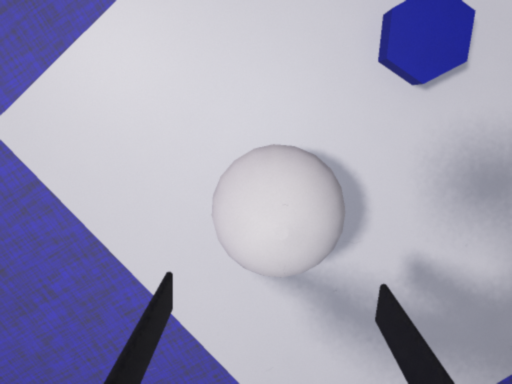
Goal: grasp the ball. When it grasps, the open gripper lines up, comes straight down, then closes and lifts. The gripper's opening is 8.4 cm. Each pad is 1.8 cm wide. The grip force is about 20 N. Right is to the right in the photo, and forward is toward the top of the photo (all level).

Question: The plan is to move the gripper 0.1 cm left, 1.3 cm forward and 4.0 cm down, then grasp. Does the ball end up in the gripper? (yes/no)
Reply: yes
